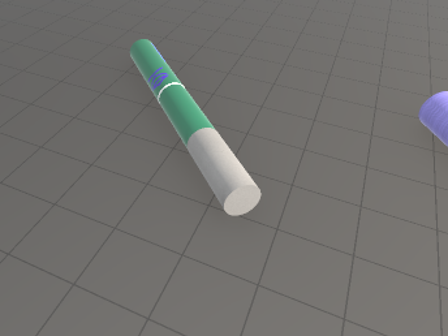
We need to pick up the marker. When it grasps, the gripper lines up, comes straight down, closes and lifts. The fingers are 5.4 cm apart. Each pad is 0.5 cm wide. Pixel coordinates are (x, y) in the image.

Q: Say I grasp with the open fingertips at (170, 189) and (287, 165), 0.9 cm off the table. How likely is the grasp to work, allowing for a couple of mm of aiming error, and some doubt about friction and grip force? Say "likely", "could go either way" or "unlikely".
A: could go either way
